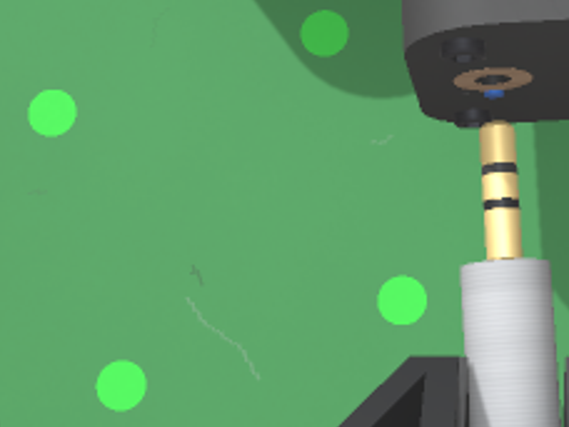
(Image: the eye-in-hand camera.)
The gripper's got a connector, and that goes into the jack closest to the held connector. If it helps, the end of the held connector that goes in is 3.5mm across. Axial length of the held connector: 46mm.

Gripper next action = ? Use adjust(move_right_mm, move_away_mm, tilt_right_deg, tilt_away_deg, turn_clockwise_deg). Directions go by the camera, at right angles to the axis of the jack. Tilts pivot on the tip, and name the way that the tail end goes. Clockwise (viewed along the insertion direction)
adjust(-0.1, 0.1, 0, 0, 0)
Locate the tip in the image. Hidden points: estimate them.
[496, 124]
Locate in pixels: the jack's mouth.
[493, 79]
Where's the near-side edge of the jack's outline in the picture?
[492, 74]
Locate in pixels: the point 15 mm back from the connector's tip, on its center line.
[505, 275]
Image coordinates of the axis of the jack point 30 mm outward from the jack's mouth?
[510, 383]
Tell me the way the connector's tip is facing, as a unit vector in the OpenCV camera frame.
[-0.06, -0.99, 0.15]
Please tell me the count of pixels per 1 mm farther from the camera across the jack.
2.7
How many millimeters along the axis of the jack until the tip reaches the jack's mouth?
4.6 mm
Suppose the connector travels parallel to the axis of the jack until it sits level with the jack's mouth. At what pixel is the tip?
[493, 79]
